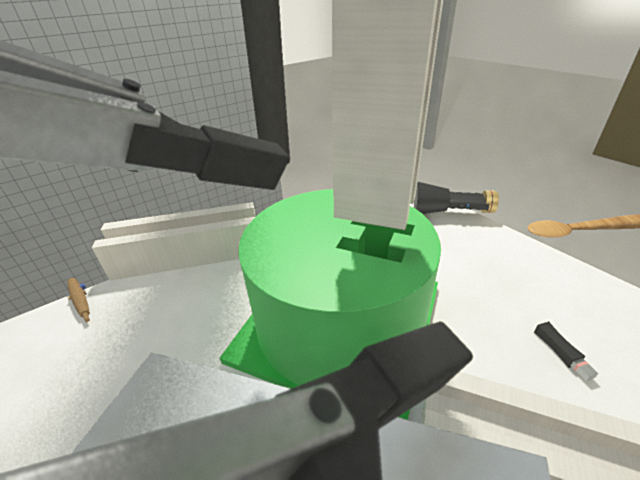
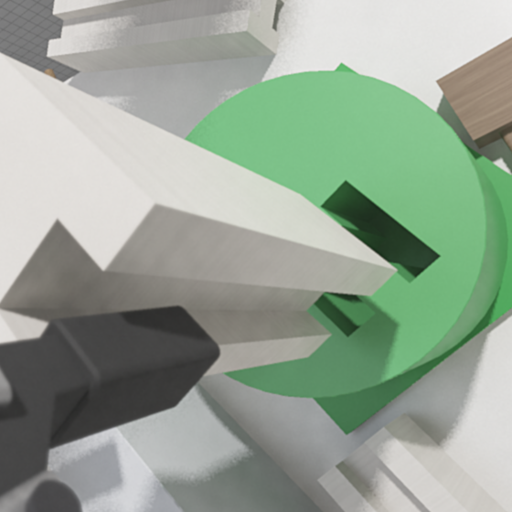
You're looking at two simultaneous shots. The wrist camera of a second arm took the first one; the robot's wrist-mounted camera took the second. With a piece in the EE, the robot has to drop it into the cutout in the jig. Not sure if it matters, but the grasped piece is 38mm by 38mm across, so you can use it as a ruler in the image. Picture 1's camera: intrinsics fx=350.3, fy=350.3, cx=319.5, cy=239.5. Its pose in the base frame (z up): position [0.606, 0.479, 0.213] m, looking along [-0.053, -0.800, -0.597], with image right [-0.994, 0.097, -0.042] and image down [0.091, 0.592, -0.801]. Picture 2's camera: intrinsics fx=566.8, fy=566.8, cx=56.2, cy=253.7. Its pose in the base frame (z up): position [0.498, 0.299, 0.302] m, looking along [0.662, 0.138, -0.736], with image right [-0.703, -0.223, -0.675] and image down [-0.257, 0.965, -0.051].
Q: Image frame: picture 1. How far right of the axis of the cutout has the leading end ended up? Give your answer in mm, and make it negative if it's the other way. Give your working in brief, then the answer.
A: Leading end at (376, 206), cutout at (376, 236)
Gap along the axis ≈ 26.8 mm
Pushed straight in, it lands at (373, 244)
Its miss has a component of 2.3 px left
Scale that way ≈ 1.64 px/mm
Offset = 2.3 / 1.64 = 1.4 mm
Final answer: -1.4
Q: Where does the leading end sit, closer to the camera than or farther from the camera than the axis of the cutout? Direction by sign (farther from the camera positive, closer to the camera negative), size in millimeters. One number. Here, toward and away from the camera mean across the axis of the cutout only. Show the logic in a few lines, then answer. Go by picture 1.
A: Picture 1: leading end at (376, 206), cutout at (376, 236)
Picture 2: leading end at (304, 274), cutout at (346, 257)
Let g be the gap along the axis, d the offset away from picture 1's camera, and s the offset to the right in picture 1
s ≈ -1.4 mm
In picture 1 it looks 16.7 mm out along the axis: 0.81 g + 0.59 d = 16.7
In picture 2 it looks 7.5 mm across the axis (down is positive): -0.94 d + 0.35 s = 7.5
Solving: g = 26.8 mm, d = -8.5 mm
Final answer: -8.5
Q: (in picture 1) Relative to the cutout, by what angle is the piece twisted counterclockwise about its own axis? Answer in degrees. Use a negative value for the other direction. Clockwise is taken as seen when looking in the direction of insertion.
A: 3
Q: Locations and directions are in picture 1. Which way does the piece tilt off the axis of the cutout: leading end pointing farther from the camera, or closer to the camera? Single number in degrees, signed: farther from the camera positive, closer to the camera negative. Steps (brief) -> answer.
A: If it were straight, the piece would be seen about 59° from end-on
It's seen about 61° from end-on
Its tail end leans 61 - 59 = 2° farther from the camera, so its leading end points closer to the camera
Final answer: -2
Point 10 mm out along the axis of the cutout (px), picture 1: (377, 222)
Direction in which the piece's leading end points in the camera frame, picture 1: [0.03, 0.82, 0.57]
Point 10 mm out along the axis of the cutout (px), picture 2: (338, 256)
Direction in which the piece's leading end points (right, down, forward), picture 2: [0.66, 0.08, 0.75]
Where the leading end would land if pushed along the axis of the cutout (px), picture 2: (330, 276)
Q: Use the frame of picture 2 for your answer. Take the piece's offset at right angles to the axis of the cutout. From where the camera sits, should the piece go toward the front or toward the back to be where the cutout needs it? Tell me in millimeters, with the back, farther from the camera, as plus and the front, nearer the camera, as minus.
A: -4.8 mm
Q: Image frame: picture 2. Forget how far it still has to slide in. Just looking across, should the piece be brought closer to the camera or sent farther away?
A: closer
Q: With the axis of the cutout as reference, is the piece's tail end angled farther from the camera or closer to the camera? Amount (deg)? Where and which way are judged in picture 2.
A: 1° closer
